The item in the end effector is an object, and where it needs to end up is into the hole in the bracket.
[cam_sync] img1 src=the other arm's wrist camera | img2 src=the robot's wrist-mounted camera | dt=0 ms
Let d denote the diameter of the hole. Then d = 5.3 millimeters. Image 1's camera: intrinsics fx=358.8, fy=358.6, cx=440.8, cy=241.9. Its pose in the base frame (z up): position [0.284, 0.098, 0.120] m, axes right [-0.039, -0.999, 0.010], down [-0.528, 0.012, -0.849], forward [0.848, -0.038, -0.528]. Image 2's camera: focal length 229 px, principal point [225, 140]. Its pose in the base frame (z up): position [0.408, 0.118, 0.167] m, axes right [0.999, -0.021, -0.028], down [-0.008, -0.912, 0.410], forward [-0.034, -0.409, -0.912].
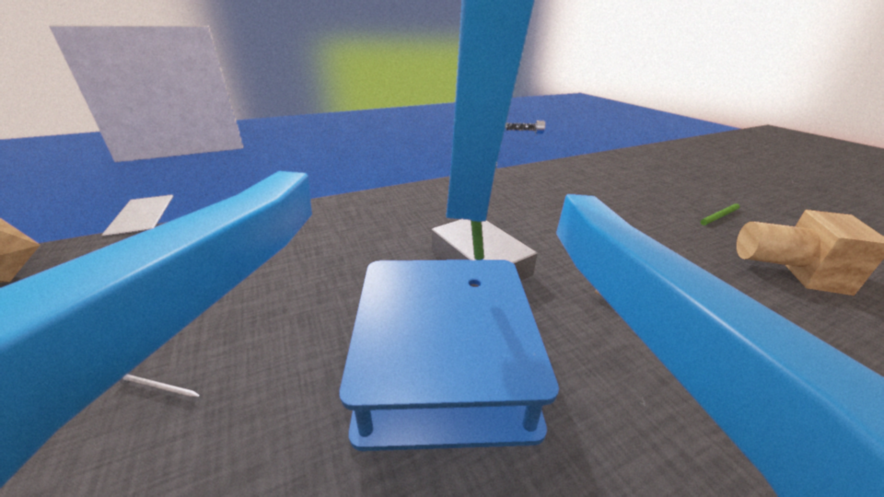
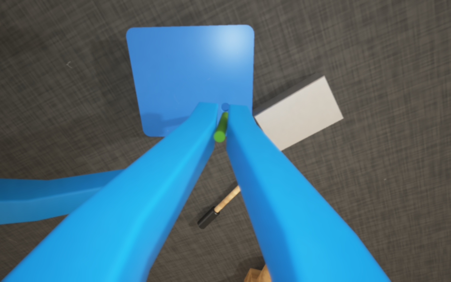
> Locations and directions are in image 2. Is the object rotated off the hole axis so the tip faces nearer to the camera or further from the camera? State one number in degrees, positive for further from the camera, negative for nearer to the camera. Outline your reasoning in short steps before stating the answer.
Tip at [225, 115]
30 mm back along its center line: [222, 126]
If it were straight, that would be at [223, 135]
The difference has a component of 8.1 px nearer to the camera
At about 2.0 px/mm, that's 8.1 / 2.0 = 4.0 mm
Its tail end leans asin(4.0 / 30) = 8° that way, so its tip points further from the camera
Answer: 8
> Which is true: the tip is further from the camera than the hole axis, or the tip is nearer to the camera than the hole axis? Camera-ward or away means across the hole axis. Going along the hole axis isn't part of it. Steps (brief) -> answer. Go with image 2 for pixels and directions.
Image 2: tip at [225, 115], hole at [225, 107]
Image 1: tip at [479, 257], hole at [474, 282]
Let g be the gap along the axis, d the offset away from image 2's camera, and s the offset to the right in image 2
s ≈ 0.5 mm
In image 2 it looks 4.5 mm out along the axis: 0.27 g + 0.96 d - 0.01 s = 4.5
In image 1 it looks 10.5 mm out along the axis: 0.79 g + 0.03 d + 0.62 s = 10.5
Solving: g = 12.9 mm, d = 1.1 mm
Answer: further
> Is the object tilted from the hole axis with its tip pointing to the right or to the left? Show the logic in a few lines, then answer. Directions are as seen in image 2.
Tip at [225, 115]
30 mm back along its center line: [222, 126]
If it were straight, that would be at [223, 135]
The difference has a component of 2.1 px to the left
At about 2.15 px/mm, that's 2.1 / 2.15 = 1.0 mm
Its tail end leans asin(1.0 / 30) = 2° that way, so its tip points to the right
Answer: right
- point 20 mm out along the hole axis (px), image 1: [477, 242]
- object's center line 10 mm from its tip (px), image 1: [477, 236]
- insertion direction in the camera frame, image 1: [-0.01, 0.85, 0.53]
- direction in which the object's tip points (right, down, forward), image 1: [0.13, 0.83, 0.54]
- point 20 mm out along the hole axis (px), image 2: [224, 117]
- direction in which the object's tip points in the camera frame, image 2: [0.05, -0.28, 0.96]
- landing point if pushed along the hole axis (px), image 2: [225, 109]
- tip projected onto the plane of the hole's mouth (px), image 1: [477, 282]
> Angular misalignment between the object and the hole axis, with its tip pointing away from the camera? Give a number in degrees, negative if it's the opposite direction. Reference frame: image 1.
2
